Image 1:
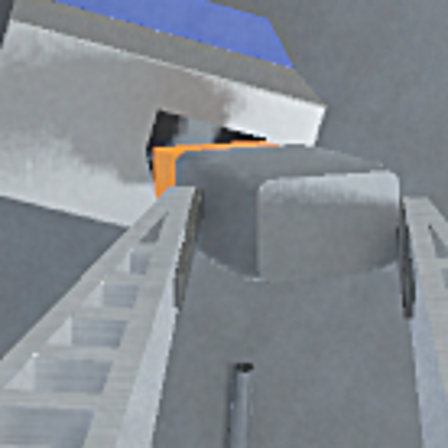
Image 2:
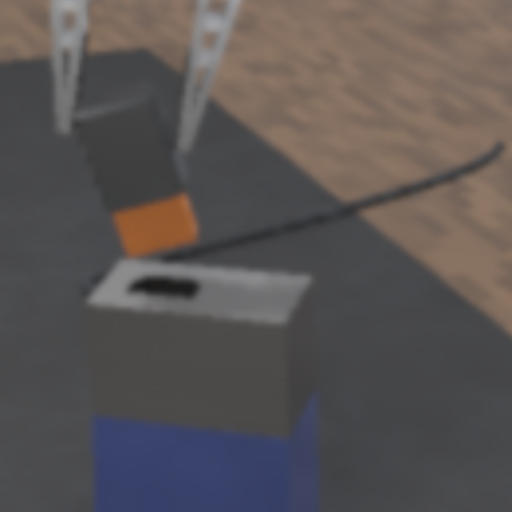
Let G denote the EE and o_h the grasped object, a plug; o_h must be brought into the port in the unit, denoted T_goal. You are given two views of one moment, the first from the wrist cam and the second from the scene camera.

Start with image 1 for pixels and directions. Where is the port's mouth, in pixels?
x=202, y=158

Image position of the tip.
x=210, y=181

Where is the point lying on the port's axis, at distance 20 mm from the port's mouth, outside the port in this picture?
x=213, y=187

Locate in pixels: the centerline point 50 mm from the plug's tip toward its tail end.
x=327, y=224

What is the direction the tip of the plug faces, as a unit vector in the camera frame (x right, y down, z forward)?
[-0.40, -0.01, 0.92]

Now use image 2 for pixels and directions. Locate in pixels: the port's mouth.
x=165, y=286

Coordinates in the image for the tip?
x=163, y=238

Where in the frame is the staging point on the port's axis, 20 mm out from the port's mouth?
x=162, y=227

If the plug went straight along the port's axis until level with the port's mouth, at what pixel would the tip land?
x=165, y=286

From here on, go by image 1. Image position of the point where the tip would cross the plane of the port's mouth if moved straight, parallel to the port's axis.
x=201, y=158

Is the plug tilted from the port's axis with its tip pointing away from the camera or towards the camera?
Away

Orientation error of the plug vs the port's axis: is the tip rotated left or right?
Left

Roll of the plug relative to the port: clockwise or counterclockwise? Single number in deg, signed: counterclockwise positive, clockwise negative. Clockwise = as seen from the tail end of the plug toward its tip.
15

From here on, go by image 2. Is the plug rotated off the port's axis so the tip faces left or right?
Right
